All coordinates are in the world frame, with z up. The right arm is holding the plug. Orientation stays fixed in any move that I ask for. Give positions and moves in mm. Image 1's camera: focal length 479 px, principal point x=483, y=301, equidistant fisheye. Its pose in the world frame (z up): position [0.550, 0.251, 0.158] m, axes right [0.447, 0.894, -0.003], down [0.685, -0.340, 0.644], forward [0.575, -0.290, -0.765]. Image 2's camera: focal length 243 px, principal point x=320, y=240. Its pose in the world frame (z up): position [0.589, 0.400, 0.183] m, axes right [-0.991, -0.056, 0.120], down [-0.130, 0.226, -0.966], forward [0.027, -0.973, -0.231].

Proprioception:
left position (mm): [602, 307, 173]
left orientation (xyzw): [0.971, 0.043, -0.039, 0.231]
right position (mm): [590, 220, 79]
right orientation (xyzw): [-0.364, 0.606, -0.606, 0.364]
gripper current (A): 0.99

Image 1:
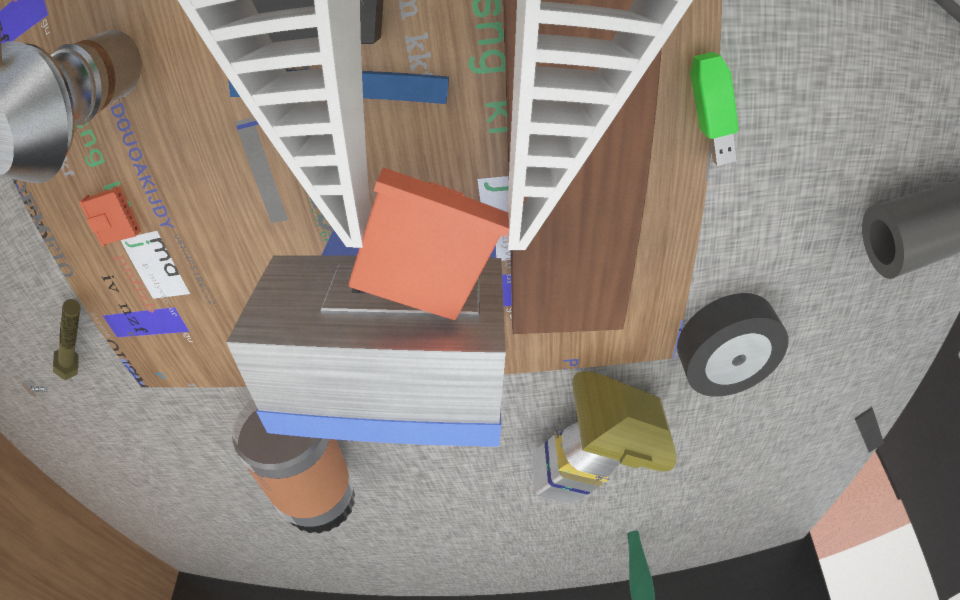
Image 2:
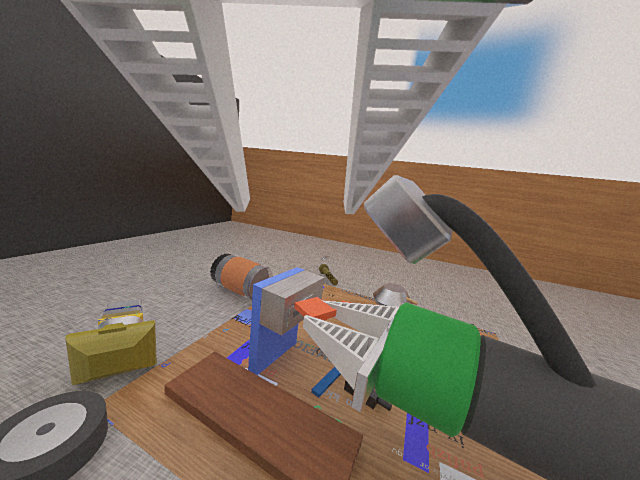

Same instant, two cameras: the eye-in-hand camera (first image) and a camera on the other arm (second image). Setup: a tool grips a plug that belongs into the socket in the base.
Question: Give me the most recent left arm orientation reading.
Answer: [0.971, 0.043, -0.039, 0.231]
